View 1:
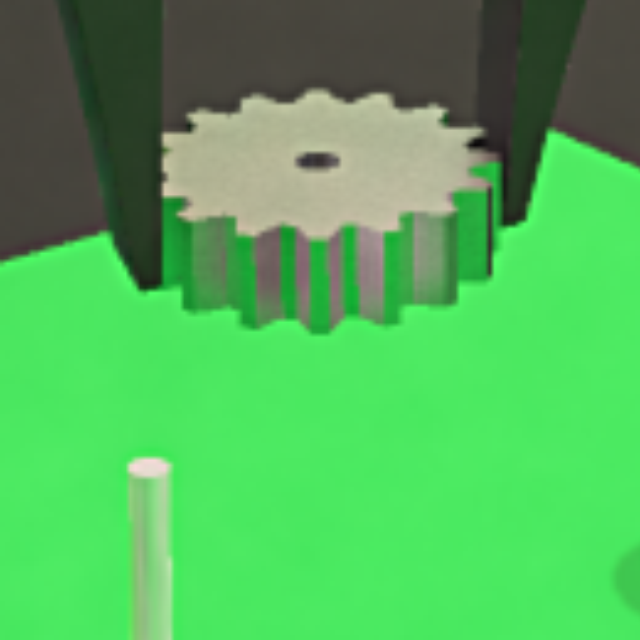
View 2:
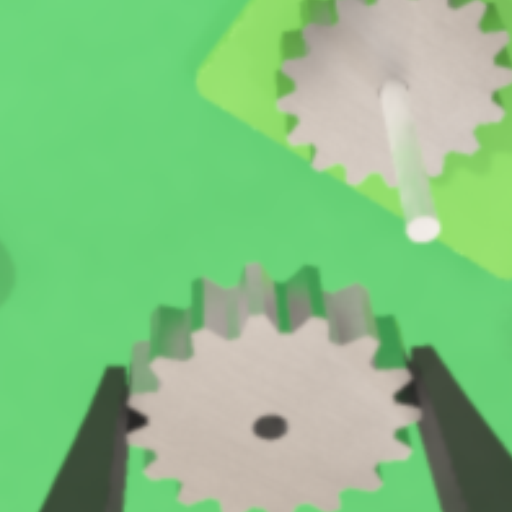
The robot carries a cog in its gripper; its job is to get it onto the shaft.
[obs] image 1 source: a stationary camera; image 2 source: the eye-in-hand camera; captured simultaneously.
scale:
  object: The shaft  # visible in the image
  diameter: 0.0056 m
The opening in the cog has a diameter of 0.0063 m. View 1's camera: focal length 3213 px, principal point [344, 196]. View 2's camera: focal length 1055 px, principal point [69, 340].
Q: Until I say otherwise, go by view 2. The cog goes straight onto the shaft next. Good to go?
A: Not yet. Tilt the cog's back end 2° left, pivoting on its leading end. Shift the cog 30.5 mm right and 11.1 mm closer to the camera. Then guide it straight on.
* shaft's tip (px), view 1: [149, 467]
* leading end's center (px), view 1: [319, 251]
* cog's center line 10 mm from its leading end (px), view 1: [318, 186]
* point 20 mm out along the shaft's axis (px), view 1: [147, 332]
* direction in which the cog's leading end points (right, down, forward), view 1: [0.02, 0.91, 0.42]
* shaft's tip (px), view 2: [423, 229]
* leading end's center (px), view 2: [265, 373]
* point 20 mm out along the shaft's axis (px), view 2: [438, 299]
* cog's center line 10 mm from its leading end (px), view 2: [269, 411]
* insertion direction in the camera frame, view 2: [0.12, -0.67, 0.74]
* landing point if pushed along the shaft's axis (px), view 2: [263, 296]
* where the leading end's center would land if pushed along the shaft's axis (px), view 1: [318, 392]
